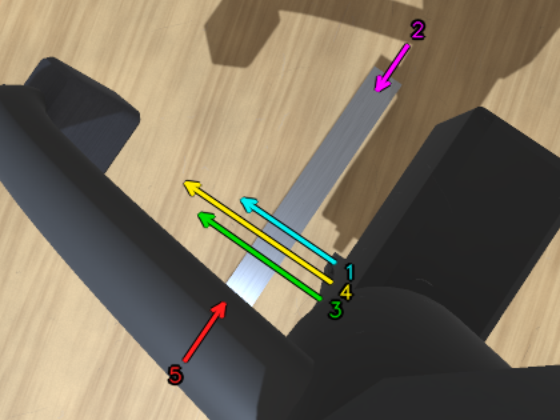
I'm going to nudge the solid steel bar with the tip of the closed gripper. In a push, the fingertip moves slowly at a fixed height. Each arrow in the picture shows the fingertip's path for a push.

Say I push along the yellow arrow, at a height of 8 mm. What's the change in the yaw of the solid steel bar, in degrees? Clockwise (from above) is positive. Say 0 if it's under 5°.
45

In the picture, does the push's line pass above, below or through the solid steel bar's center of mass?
Below it

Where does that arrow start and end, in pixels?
From (330, 282) to (186, 183)
